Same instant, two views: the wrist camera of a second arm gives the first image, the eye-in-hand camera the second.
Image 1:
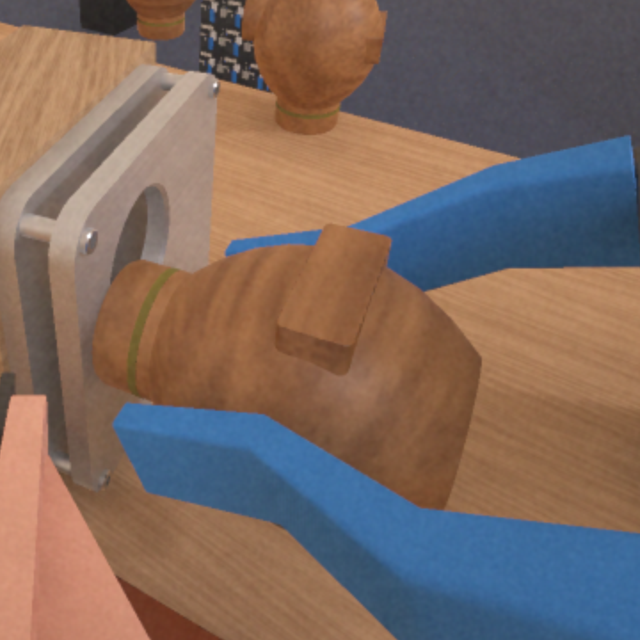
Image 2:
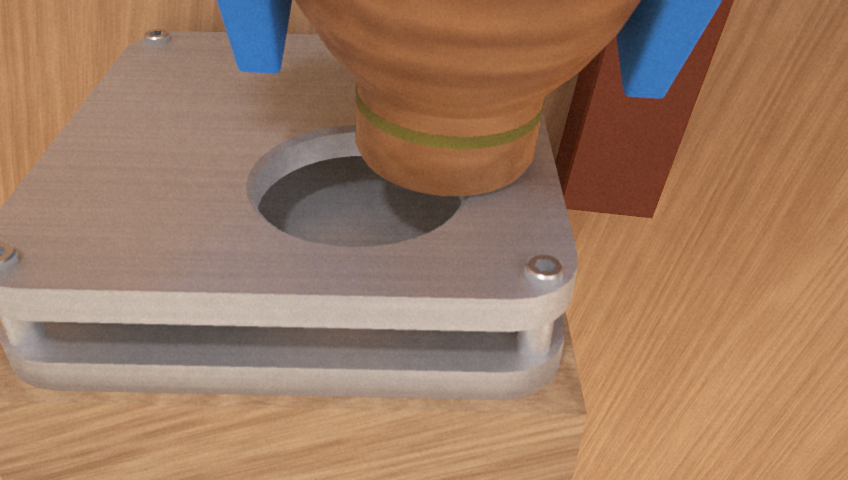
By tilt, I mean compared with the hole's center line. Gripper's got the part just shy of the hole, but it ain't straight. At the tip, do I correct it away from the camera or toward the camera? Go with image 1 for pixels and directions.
Toward

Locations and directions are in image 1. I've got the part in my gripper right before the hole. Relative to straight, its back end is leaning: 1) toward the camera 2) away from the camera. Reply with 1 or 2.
1

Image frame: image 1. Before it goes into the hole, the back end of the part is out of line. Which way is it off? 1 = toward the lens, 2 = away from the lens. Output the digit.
1

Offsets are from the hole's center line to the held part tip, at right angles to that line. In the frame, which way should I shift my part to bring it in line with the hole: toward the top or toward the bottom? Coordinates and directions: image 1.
top

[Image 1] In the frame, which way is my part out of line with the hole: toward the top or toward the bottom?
bottom

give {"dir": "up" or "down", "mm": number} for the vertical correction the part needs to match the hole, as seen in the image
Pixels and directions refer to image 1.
{"dir": "up", "mm": 16.4}

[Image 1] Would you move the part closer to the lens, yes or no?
No
